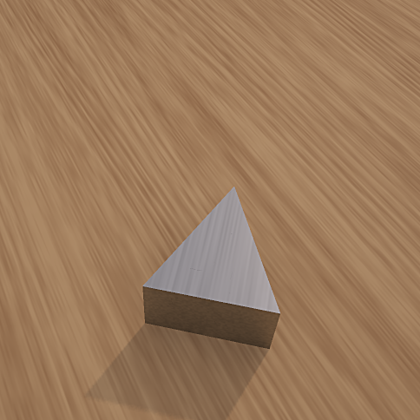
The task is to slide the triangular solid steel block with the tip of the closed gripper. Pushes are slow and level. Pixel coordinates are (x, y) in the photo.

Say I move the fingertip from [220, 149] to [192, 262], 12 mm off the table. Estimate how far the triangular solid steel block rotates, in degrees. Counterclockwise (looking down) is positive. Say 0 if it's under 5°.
0
